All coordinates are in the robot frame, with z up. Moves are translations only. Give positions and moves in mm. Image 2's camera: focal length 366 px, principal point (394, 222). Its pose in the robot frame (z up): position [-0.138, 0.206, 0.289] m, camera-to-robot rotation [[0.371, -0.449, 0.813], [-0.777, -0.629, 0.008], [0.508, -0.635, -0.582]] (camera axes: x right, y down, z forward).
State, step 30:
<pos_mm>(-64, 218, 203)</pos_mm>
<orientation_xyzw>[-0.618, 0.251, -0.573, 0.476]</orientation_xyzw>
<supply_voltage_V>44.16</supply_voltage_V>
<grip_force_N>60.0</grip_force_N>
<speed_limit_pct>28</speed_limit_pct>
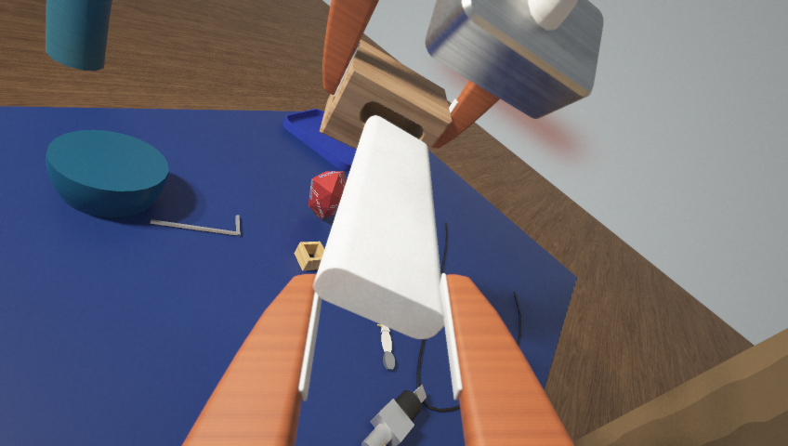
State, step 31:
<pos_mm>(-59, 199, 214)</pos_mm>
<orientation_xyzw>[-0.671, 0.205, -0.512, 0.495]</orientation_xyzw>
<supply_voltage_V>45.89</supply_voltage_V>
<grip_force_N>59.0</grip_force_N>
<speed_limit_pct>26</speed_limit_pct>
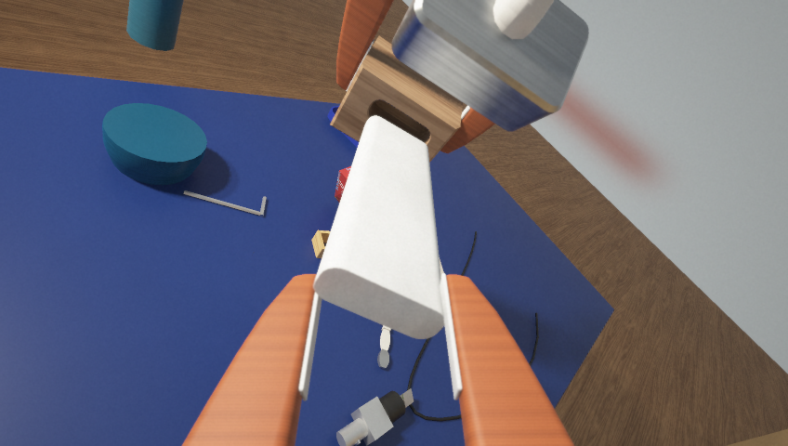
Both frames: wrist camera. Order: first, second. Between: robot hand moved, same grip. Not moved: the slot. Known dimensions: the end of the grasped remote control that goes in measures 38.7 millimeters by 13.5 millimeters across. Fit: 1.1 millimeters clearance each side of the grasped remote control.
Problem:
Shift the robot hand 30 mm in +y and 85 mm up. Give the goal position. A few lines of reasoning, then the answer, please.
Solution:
Now at (-59, 199, 214)
Move by (0, 30, 85)
x: -59 + 0 = -59
y: 199 + 30 = 229
z: 214 + 85 = 299
Answer: (-59, 229, 299)

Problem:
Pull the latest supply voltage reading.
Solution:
45.89 V
